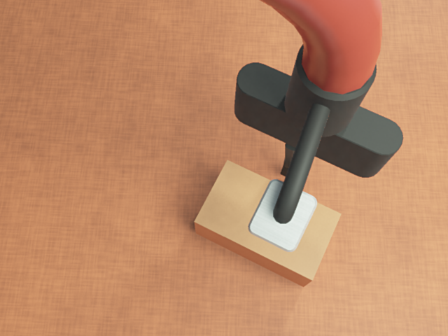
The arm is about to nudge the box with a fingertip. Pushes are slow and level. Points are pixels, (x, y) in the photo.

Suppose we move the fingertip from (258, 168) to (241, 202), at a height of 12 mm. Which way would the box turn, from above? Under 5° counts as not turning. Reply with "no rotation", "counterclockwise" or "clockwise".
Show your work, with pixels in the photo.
In the photo, it goes mostly down.
The center of mass is at (265, 223).
The push's line passes left of the center of mass.
Pushing down, left of the center of mass, turns it counterclockwise.
Answer: counterclockwise
